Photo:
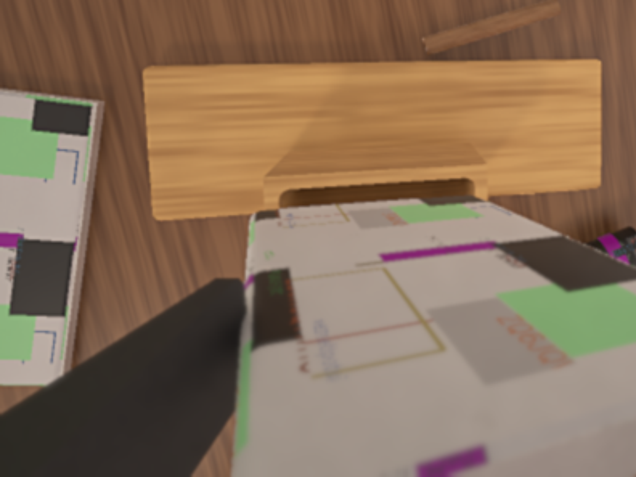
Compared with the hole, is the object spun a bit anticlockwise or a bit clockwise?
clockwise
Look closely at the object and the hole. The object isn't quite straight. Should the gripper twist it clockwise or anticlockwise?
anticlockwise
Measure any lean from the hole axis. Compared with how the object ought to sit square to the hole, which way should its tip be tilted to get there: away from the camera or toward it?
Toward it
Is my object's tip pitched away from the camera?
Yes.
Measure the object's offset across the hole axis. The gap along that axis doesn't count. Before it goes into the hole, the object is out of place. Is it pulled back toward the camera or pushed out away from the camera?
Pulled back
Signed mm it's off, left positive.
1 mm
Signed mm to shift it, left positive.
-1 mm
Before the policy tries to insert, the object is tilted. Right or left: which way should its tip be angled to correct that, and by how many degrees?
Right, 13 degrees
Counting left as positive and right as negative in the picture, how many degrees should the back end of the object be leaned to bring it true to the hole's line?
13°
